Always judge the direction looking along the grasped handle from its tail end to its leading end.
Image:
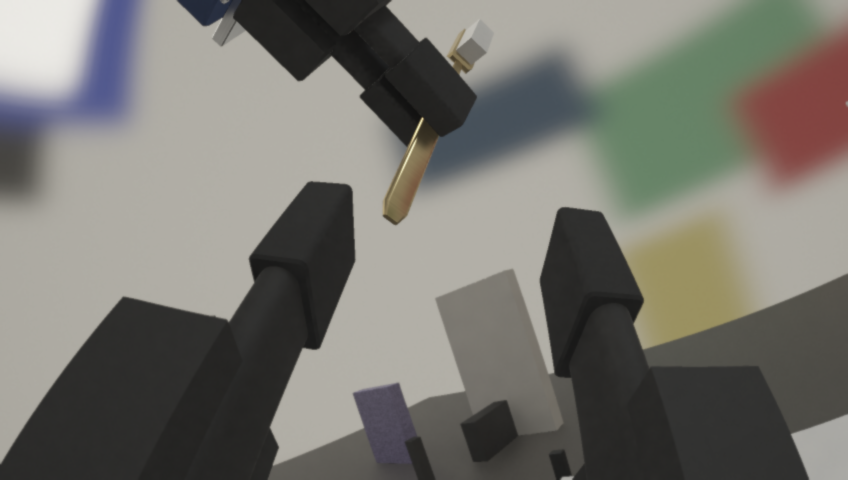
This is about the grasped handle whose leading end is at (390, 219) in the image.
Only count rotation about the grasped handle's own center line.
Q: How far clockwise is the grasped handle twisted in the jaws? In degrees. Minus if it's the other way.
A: 5
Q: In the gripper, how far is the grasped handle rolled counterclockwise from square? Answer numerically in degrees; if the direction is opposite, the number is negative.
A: -5
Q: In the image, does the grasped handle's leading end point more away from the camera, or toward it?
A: toward
